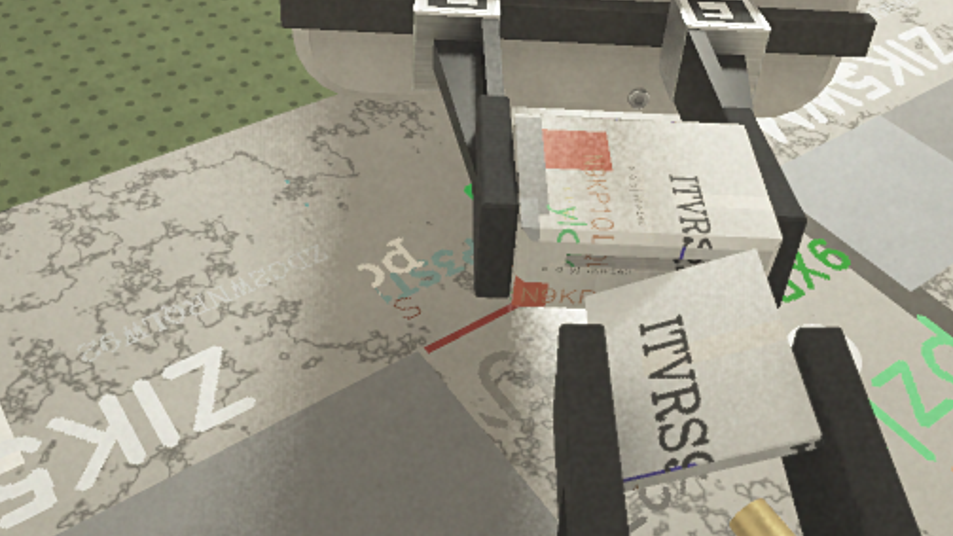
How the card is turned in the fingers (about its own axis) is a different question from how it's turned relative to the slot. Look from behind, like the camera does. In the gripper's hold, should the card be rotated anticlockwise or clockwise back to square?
It should be rotated clockwise by 22 degrees.
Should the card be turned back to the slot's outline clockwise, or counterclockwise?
clockwise
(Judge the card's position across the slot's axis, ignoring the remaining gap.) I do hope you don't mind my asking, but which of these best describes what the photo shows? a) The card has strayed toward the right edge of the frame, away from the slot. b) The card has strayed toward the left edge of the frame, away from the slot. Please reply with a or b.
a
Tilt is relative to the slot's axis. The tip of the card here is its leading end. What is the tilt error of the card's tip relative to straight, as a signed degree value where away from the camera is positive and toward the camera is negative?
+7°
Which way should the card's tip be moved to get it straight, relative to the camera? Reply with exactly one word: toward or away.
toward
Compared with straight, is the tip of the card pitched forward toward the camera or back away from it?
The tip is pitched back away from the camera.
